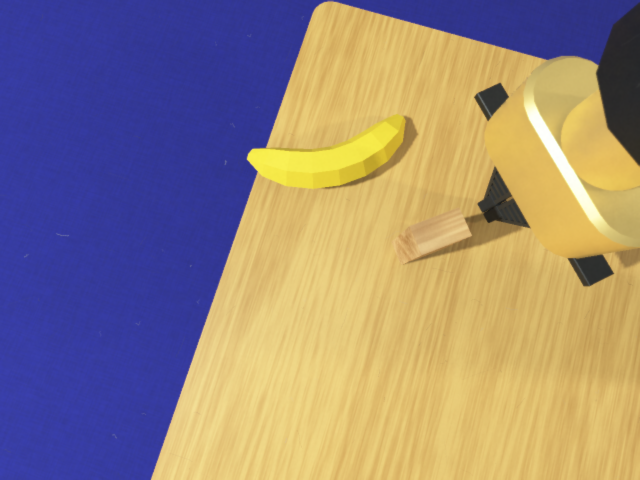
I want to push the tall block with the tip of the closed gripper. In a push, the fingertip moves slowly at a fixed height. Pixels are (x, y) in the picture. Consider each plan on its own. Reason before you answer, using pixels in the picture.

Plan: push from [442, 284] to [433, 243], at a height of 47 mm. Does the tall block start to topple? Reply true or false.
Center of mass: [426, 239]
The push is 47 mm up, and the edge of the base is 10 mm past the center of mass.
Tipping takes table friction over about 0.2, and most tables have more.
Answer: true

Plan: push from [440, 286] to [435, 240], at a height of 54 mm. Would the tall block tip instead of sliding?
Center of mass: [426, 239]
The push is 54 mm up, and the edge of the base is 12 mm past the center of mass.
Tipping takes table friction over about 0.2, and most tables have more.
Answer: Yes
